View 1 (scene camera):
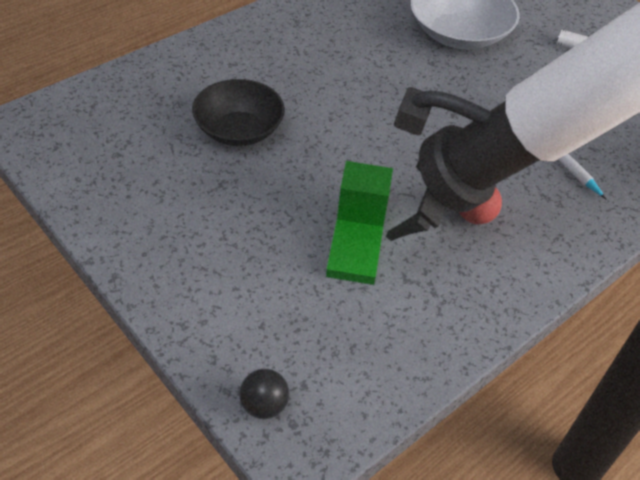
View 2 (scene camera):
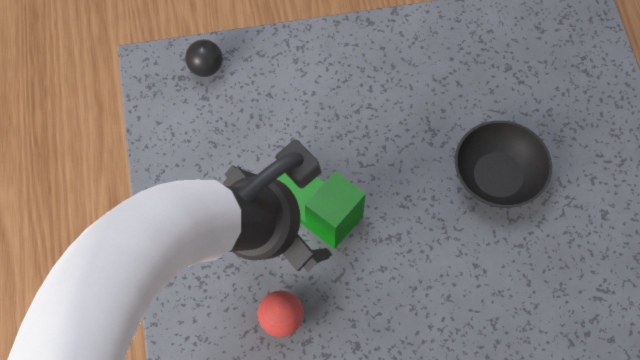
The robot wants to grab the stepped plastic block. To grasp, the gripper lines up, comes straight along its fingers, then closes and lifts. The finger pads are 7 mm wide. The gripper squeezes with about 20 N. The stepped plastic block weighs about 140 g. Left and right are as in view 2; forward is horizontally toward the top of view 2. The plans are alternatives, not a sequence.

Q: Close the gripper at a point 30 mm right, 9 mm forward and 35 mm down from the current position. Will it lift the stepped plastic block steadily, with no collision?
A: Yes.

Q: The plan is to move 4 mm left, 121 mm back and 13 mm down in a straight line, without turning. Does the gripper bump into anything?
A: No.

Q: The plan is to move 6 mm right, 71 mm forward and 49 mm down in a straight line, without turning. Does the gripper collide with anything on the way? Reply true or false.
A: true
